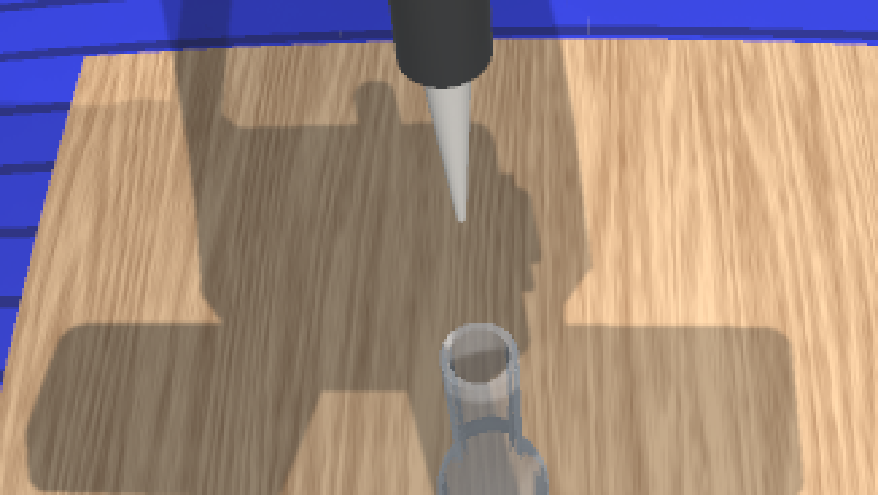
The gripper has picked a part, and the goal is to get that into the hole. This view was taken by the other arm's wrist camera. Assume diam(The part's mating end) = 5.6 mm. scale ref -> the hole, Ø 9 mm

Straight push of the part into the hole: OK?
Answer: Not yet. Move the part 1.6 mm farther from the camera. Then push it straight in.
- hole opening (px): [479, 356]
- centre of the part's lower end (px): [461, 217]
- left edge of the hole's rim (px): [448, 359]
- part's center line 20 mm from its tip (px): [450, 109]
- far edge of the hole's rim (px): [476, 329]
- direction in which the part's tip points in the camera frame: [-0.01, 0.47, 0.88]
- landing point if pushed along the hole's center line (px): [477, 366]
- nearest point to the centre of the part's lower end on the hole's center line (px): [463, 206]
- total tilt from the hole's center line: 0 degrees
